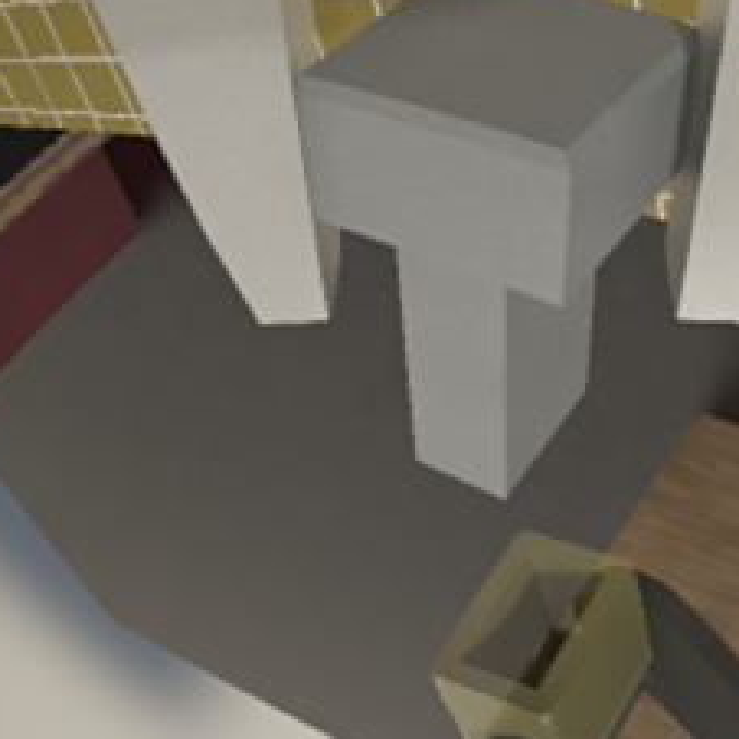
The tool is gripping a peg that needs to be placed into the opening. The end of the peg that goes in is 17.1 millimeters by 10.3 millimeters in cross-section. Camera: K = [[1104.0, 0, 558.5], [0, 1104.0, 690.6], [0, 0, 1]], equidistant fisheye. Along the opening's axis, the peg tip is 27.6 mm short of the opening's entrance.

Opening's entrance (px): (533, 617)
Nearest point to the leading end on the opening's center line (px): (478, 460)
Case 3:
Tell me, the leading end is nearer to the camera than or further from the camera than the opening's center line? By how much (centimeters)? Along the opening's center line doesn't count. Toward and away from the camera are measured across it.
0.42 cm further
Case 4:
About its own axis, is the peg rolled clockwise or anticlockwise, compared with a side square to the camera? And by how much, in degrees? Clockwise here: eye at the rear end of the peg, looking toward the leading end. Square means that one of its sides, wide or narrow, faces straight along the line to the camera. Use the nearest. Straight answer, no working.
30° clockwise
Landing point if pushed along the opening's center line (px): (552, 582)
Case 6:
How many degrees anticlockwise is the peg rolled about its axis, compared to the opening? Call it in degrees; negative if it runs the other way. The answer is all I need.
-1
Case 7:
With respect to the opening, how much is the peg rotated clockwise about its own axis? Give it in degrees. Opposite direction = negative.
1
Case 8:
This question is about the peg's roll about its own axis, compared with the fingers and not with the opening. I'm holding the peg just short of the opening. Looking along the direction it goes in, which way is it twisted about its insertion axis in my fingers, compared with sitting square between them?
Clockwise
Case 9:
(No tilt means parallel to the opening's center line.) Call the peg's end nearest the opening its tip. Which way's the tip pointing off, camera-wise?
Away from the camera.
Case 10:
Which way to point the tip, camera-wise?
Toward the camera.
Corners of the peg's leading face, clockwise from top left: (502, 356), (585, 390), (504, 499), (417, 460)
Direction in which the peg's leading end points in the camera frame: [-0.04, 0.46, 0.89]
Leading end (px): (503, 423)
